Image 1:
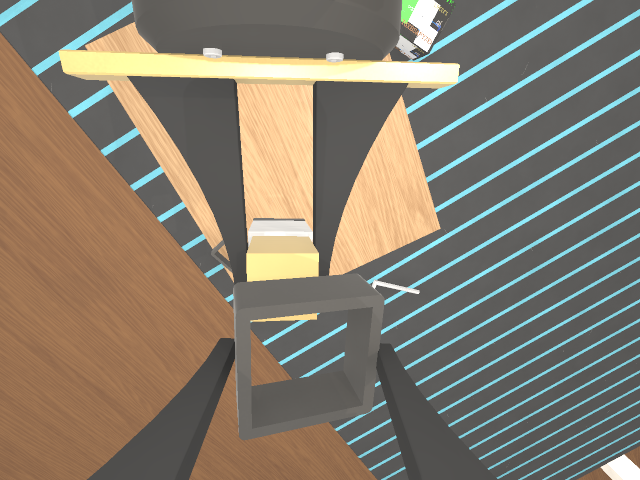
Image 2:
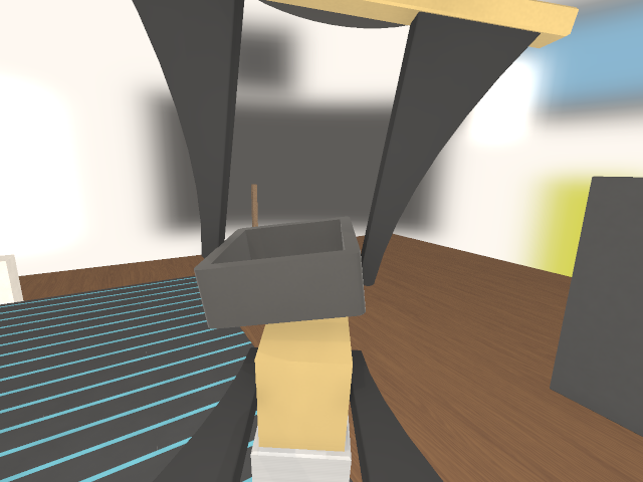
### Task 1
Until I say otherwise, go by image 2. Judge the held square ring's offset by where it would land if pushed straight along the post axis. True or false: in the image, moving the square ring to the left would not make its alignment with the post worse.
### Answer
False
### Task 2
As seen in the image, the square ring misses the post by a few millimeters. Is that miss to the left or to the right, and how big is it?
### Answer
To the left, 4.2 mm
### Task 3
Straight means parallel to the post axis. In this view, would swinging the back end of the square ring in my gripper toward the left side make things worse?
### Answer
Yes
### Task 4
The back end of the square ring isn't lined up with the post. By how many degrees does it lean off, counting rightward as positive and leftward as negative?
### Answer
-9°
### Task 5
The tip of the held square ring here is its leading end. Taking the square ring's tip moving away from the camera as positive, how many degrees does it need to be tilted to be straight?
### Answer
5°
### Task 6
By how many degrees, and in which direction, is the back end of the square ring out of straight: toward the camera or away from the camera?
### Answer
5°, away from the camera
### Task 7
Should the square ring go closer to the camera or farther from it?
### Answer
Closer
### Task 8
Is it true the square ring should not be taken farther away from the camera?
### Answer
Yes
